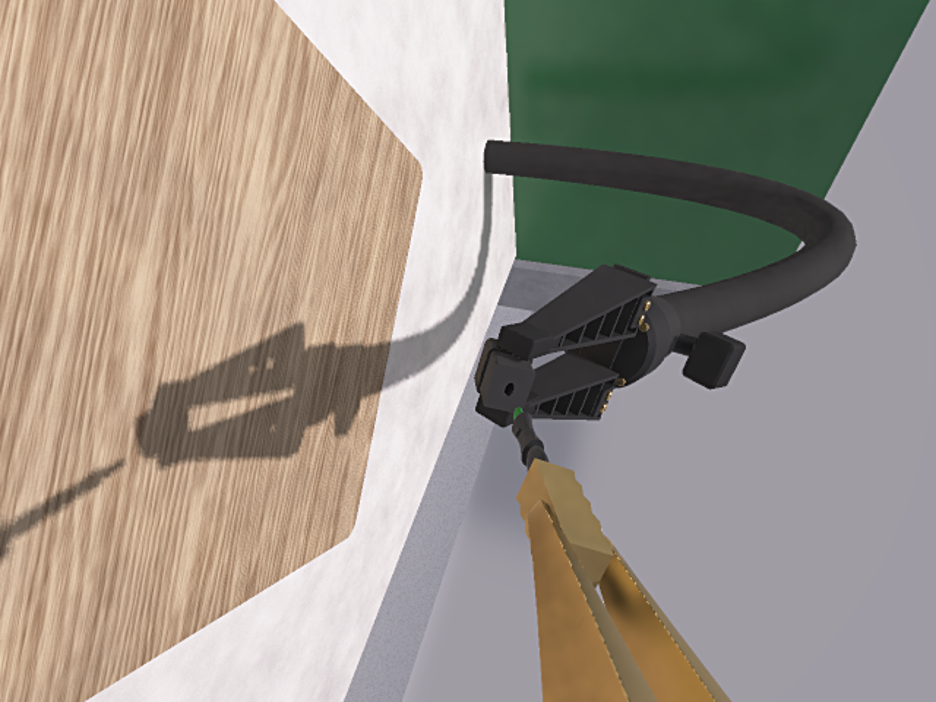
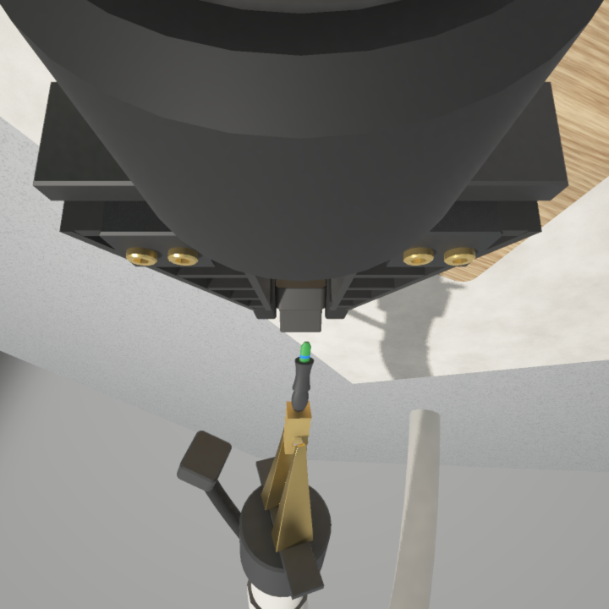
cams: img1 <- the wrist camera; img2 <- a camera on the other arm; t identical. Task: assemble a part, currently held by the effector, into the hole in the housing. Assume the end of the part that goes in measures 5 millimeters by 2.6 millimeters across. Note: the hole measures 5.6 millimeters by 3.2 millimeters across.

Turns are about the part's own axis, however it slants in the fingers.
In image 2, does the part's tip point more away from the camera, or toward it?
toward
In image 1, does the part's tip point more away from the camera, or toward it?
away
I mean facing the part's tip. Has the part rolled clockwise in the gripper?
yes
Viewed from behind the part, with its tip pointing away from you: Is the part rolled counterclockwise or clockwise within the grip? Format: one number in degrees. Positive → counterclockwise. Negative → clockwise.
+12.7
